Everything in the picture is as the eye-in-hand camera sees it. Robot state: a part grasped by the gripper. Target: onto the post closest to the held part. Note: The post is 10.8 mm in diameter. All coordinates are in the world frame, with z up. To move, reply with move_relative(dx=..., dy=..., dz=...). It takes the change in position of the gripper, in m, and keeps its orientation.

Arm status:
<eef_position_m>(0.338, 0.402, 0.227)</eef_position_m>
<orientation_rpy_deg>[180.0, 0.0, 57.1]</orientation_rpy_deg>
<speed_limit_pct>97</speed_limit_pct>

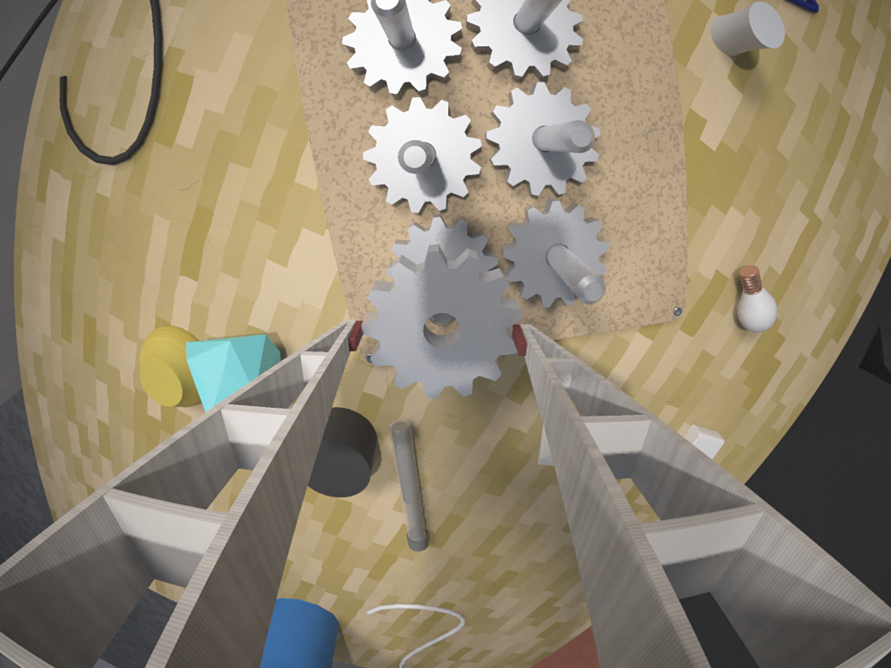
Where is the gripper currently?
(0.338, 0.402, 0.227)

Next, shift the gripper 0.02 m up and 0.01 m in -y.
move_relative(dx=0.000, dy=-0.010, dz=0.020)
